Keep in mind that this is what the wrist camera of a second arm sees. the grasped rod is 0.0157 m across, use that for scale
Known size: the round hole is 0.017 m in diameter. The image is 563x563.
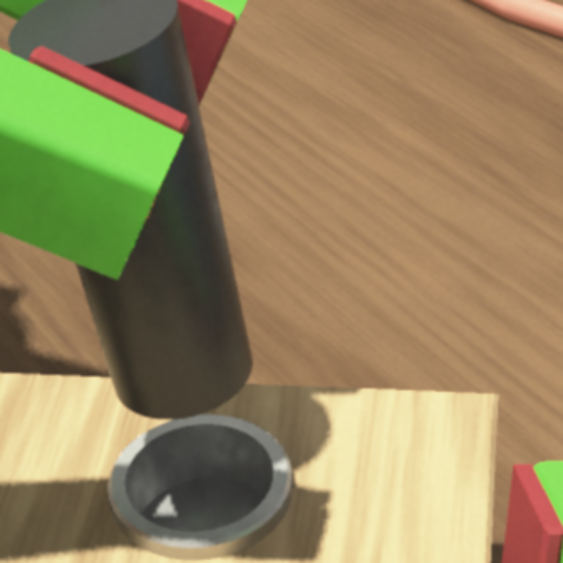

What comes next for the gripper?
Swing the grasped rod's top 5° right, pivoting on its tip. Shift the grasped rod 5.6 mm toward the camera. Then push it straight in.
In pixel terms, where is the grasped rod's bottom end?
[182, 371]
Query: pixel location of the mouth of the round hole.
[198, 475]
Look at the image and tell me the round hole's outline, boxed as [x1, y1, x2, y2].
[125, 424, 273, 531]
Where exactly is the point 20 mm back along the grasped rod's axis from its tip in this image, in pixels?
[144, 222]
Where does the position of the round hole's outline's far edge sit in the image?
[191, 425]
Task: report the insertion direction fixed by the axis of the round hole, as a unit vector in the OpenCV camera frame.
[0.11, 0.69, 0.71]
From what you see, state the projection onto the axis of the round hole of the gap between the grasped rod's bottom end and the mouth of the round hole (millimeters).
11.0
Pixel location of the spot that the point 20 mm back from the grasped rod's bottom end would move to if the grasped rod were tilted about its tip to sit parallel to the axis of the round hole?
[161, 222]
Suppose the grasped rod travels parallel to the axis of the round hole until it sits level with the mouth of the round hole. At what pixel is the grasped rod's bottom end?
[193, 441]
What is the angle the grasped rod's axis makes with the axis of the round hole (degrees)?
5
